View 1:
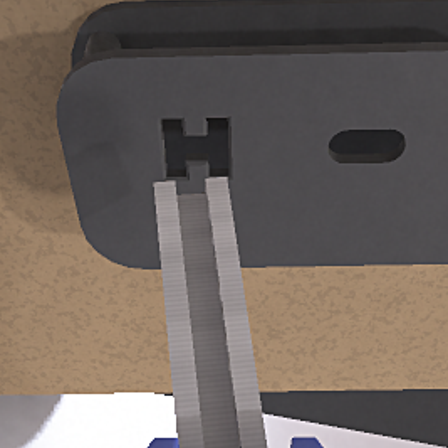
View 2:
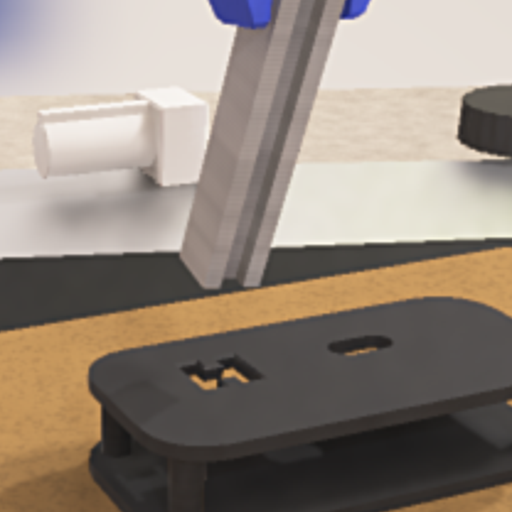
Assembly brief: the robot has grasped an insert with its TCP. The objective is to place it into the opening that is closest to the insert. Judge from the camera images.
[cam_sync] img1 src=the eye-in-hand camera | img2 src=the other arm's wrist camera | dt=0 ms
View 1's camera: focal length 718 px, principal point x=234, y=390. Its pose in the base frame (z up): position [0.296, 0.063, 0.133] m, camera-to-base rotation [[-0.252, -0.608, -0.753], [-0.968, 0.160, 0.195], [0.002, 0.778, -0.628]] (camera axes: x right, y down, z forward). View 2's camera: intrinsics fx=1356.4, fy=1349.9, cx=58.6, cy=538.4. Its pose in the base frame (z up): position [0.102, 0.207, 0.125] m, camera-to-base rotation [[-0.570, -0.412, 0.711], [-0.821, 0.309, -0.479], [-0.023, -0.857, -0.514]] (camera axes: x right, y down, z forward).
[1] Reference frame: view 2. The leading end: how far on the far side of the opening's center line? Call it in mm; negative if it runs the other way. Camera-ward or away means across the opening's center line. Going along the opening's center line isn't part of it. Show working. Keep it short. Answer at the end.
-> View 2: leading end at x=218, y=273, opening at x=220, y=370
View 1: leading end at x=191, y=201, opening at x=195, y=150
Let g be the gap along the axis, d the offset away from view 2's camera, and s the offset to the right in view 2
s ≈ -0.9 mm
In view 2 it looks 13.9 mm out along the axis: 0.91 g + 0.4 d = 13.9
In view 1 it looks 6.2 mm out along the axis: 0.54 g - 0.78 d + 0.31 s = 6.2
Solving: g = 14.5 mm, d = 1.7 mm
Final answer: +1.7
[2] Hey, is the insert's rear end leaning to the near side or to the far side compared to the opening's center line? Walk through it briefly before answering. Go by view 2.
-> If it were straight, the insert would be seen about 70° from end-on
It's seen about 62° from end-on
Its rear end leans 70 - 62 = 8° to the near side, so its leading end points to the far side
Final answer: Near side
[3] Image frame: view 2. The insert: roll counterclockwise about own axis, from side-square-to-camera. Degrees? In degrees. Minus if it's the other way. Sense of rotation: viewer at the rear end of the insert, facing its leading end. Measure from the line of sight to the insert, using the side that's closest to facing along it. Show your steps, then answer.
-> Across its leading end, its midline runs from x=193, y=274 to x=242, y=272
Square to the camera, that would run from x=191, y=266 to x=245, y=280
So it's rolled about 32° counterclockwise
Final answer: +32
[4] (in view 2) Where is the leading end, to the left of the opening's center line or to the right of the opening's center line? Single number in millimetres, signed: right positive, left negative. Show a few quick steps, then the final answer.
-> Leading end at x=218, y=273, opening at x=220, y=370
Gap along the axis ≈ 14.5 mm
Pushed straight in, it lands at x=214, y=366
Its miss has a component of 5.9 px left
Scale that way ≈ 6.76 px/mm
Offset = 5.9 / 6.76 = 0.9 mm
Final answer: -0.9
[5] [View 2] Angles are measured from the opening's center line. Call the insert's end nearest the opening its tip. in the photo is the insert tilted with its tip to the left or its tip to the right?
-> left
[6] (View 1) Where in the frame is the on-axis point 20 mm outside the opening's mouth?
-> x=190, y=242
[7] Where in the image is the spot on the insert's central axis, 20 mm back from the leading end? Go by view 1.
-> x=207, y=338
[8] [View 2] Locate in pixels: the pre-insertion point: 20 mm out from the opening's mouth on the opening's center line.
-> x=225, y=240
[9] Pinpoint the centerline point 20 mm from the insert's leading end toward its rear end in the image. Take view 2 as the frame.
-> x=253, y=144
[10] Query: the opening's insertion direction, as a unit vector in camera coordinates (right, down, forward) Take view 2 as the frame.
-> [0.02, 0.86, 0.51]
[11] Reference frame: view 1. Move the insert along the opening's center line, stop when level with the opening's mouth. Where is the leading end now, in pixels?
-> x=195, y=137
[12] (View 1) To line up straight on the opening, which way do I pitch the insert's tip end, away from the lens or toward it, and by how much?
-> Away from the lens, 12°
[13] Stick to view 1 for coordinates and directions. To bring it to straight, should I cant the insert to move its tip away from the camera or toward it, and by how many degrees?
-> Tip away from the camera, 12°
